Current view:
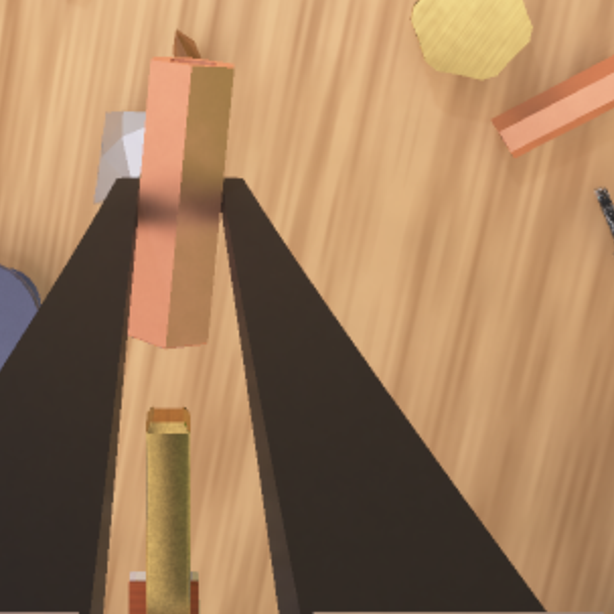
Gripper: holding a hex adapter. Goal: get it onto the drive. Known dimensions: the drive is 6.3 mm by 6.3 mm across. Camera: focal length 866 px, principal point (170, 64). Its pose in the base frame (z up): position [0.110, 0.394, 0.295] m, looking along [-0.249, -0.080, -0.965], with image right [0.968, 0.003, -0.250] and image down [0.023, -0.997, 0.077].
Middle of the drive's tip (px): (168, 415)
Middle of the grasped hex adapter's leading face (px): (168, 331)
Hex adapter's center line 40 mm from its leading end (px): (192, 75)
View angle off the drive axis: 63 deg
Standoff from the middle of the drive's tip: 8.2 mm
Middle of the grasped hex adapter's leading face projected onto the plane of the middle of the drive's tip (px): (168, 382)
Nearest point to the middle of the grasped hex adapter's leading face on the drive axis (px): (168, 359)
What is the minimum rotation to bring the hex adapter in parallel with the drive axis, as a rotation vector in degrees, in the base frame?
[2, 0, 5]
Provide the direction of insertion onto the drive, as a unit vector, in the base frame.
[0.00, -1.00, -0.01]
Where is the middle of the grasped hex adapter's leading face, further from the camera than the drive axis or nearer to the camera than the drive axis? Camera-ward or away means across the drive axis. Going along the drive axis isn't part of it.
Further
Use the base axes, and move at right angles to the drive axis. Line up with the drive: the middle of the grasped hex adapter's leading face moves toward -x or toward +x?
+x
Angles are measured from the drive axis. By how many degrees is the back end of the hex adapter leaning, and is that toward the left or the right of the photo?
5°, toward the right.
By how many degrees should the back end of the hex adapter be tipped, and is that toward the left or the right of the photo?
5°, toward the left.
